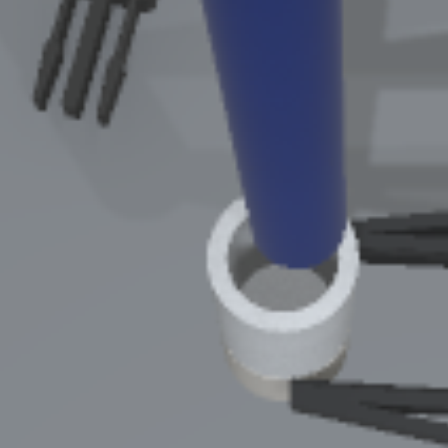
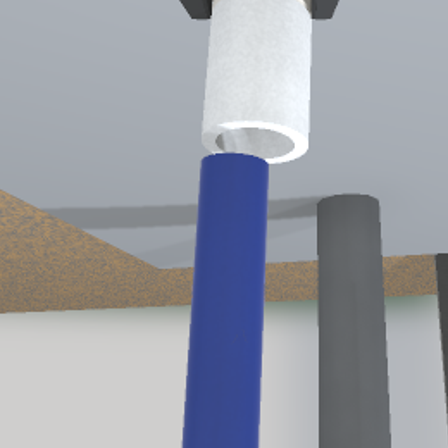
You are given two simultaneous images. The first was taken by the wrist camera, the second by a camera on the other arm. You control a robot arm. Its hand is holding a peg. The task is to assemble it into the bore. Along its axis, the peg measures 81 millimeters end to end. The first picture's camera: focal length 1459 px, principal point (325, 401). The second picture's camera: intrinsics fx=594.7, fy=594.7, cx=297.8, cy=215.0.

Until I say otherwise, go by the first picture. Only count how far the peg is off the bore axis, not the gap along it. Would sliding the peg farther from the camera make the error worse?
Yes
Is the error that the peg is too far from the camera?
Yes
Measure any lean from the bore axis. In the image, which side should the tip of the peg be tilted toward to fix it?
Left
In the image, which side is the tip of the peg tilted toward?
Right
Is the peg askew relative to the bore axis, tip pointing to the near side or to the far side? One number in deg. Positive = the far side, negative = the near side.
0
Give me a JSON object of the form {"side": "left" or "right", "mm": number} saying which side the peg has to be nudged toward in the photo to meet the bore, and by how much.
{"side": "left", "mm": 2}
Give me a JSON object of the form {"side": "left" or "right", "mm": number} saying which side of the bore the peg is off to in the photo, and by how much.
{"side": "right", "mm": 2}
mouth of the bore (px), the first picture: (283, 257)
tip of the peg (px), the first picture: (298, 222)
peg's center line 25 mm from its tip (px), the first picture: (289, 148)
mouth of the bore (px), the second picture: (255, 144)
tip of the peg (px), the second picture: (235, 164)
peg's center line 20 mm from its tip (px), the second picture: (229, 273)
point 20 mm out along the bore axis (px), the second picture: (249, 248)
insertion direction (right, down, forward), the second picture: [0.03, -0.96, 0.28]
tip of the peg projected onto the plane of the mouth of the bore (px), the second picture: (236, 140)
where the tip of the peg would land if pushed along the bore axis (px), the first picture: (298, 234)
